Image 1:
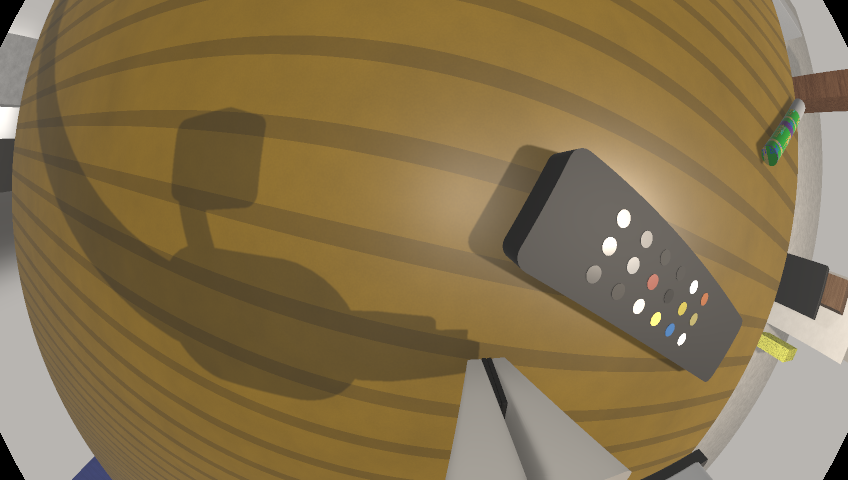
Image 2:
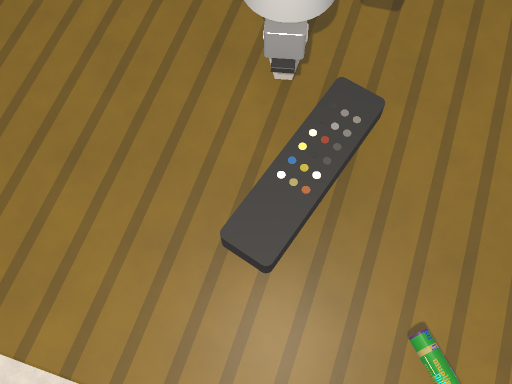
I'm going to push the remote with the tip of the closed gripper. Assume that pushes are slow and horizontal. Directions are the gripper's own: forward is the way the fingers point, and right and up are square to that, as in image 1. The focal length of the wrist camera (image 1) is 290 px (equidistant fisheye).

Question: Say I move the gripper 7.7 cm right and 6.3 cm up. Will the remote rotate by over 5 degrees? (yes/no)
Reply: yes

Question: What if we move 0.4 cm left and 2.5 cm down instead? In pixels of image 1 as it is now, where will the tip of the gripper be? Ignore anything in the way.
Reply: [471, 414]

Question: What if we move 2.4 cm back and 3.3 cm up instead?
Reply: [507, 333]

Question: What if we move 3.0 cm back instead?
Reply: [500, 424]
